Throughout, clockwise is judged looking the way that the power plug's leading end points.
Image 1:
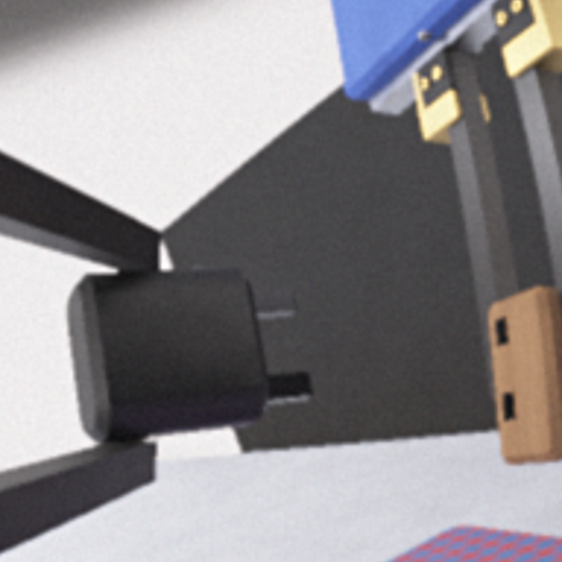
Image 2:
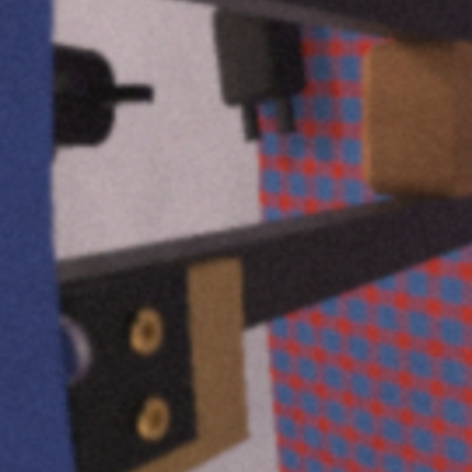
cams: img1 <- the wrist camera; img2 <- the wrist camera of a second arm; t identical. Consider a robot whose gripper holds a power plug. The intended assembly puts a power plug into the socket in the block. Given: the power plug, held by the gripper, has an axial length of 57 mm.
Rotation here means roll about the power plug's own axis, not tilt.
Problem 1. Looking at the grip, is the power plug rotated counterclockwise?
Yes

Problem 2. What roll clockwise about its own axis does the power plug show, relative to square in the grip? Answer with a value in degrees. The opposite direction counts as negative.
-15.4
